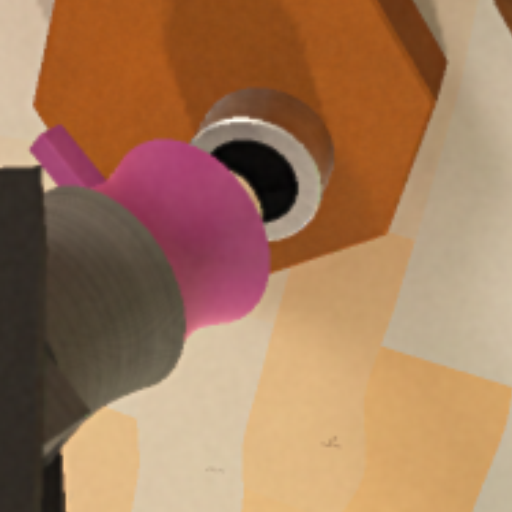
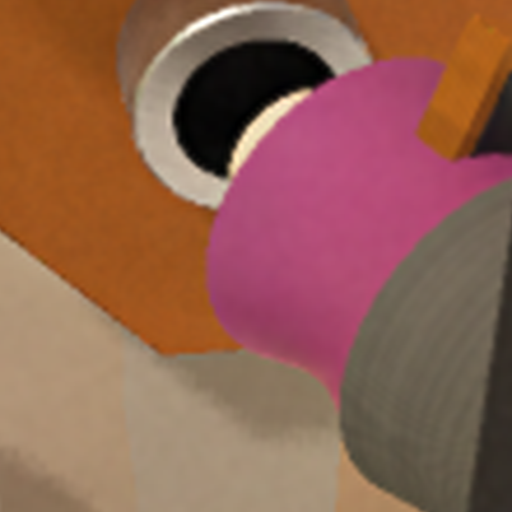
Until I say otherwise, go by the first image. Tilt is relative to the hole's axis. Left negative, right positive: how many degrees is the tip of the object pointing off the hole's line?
21°
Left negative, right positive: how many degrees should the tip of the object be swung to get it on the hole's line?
-21°
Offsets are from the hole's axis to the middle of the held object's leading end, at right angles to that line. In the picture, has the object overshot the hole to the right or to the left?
It has overshot to the left.
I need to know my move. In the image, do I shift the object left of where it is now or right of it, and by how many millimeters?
Right of it, 1.4 mm
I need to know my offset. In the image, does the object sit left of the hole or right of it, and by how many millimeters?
Left of it, 1.4 mm
